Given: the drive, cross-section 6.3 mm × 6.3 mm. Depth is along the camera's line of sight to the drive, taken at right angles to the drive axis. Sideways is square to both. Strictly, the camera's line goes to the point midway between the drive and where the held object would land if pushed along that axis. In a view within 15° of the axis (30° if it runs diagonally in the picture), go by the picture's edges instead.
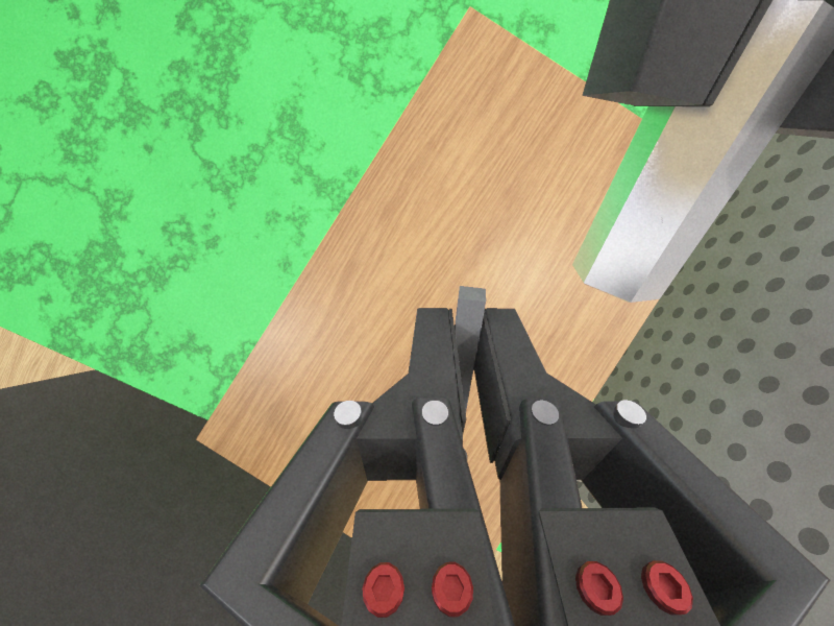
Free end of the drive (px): (472, 293)
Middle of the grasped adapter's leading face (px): (612, 282)
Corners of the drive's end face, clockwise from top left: (459, 285), (485, 288), (486, 301), (457, 298)
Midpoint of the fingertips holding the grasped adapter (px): (716, 116)
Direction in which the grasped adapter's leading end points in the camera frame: [-0.16, 0.82, 0.55]
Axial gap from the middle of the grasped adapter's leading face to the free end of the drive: 0.0108 m
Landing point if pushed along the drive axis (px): (592, 330)
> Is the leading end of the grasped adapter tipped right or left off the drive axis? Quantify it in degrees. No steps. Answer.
Left, 7°
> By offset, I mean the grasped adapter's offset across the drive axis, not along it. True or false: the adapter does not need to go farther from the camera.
False
